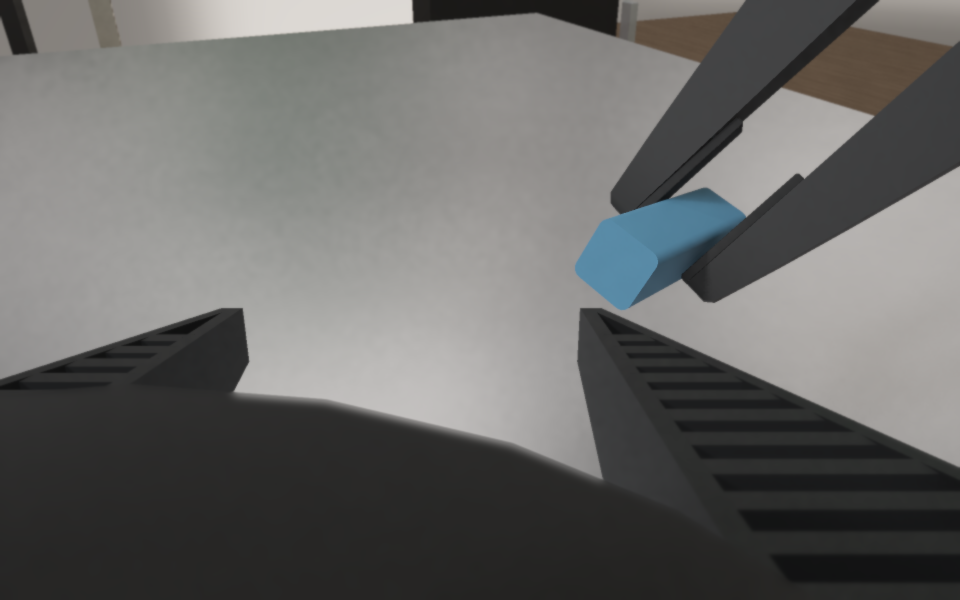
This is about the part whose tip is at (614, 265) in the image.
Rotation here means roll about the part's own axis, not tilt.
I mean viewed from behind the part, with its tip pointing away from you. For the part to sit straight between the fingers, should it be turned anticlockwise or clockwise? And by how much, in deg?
9.1 degrees anticlockwise
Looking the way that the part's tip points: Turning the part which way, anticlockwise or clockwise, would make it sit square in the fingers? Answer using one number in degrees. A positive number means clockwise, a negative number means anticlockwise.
-9.1
